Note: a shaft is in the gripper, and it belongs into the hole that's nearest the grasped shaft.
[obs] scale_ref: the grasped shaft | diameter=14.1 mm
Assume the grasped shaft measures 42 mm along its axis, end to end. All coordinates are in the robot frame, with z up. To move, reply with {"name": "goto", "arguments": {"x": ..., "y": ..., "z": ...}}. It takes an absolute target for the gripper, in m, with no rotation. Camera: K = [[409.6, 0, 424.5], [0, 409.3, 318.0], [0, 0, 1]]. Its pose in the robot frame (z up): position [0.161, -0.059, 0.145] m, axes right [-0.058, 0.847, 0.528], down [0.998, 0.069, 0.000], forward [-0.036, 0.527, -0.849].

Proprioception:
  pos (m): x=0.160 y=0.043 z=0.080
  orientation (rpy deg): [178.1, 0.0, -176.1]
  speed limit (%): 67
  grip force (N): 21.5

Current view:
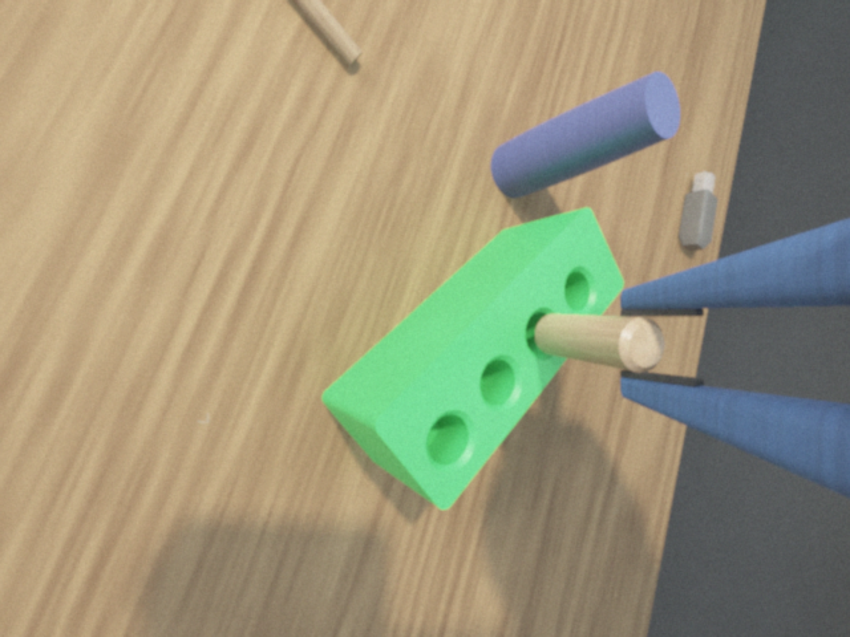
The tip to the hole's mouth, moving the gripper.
{"name": "goto", "arguments": {"x": 0.160, "y": 0.042, "z": 0.078}}

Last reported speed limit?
67%
